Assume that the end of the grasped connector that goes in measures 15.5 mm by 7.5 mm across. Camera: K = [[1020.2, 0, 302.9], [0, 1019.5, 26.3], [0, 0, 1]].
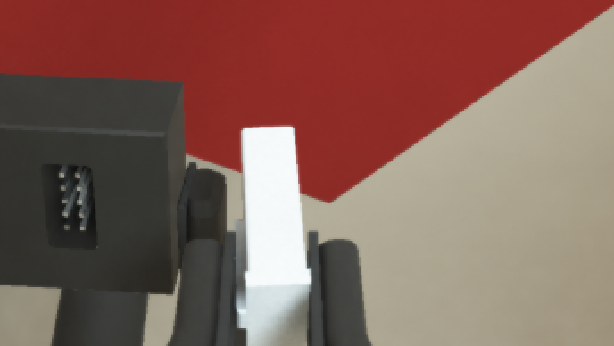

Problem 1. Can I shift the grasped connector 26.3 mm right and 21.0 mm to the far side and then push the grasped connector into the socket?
Not yet. That move goes the wrong way. Swing the grasped connector's tail end 13.0° left and 16.3° to the near side, pivoting on its leading end. Shift the grasped connector 26.3 mm left and 21.0 mm to the far side. Then slide it straight in.

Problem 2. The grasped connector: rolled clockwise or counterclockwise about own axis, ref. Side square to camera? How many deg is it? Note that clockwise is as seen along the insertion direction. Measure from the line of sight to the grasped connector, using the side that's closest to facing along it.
2.8° clockwise
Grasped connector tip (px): [266, 159]
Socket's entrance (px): [69, 207]
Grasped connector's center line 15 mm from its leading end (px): [272, 246]
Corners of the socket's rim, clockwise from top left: [39, 163], [91, 166], [98, 250], [48, 247]
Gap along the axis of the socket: 3.0 mm
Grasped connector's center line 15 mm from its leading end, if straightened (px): [256, 221]
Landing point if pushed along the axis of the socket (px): [268, 148]
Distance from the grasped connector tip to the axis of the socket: 33.7 mm
